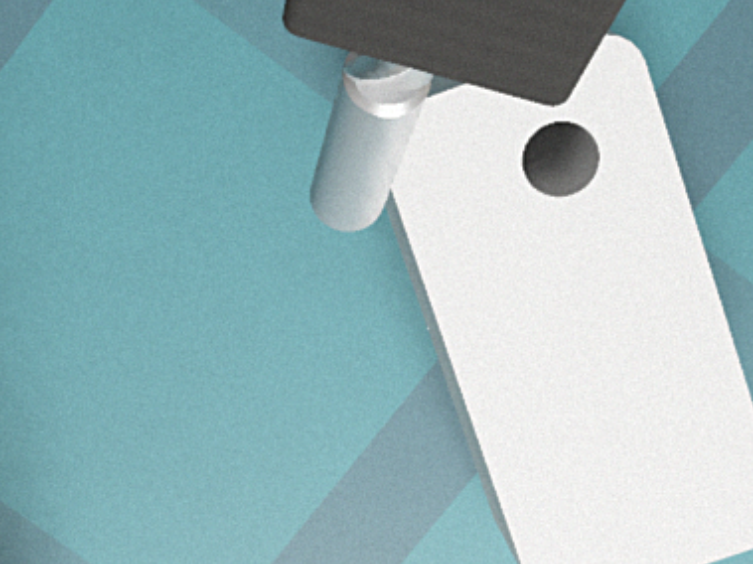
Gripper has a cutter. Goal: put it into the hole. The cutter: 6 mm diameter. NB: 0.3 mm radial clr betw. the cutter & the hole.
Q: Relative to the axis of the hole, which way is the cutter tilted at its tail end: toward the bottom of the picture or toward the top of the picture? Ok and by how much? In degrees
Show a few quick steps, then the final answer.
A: Leading end at (346, 197)
20 mm back along its center line: (375, 111)
If it were straight, that would be at (379, 257)
The difference has a component of 138.1 px toward the top of the picture
At about 13.9 px/mm, that's 138.1 / 13.9 = 9.9 mm
Its tail end leans asin(9.9 / 20) = 30° that way, so its leading end points toward the bottom of the picture
Answer: 30° up
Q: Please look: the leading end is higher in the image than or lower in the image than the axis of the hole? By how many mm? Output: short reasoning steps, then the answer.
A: Leading end at (346, 197), hole at (560, 159)
Gap along the axis ≈ 9.9 mm
Pushed straight in, it lands at (332, 173)
Its miss has a component of 14.3 px toward the bottom of the picture
Scale that way ≈ 11.67 px/mm
Offset = 14.3 / 11.67 = 1.2 mm
Answer: 1.2 mm lower
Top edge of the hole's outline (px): (562, 120)
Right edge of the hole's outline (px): (599, 159)
